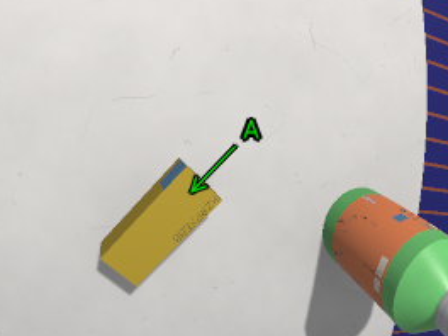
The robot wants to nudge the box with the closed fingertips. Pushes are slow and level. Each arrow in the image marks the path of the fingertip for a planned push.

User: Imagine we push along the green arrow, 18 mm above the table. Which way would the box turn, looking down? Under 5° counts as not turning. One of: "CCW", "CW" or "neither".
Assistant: neither
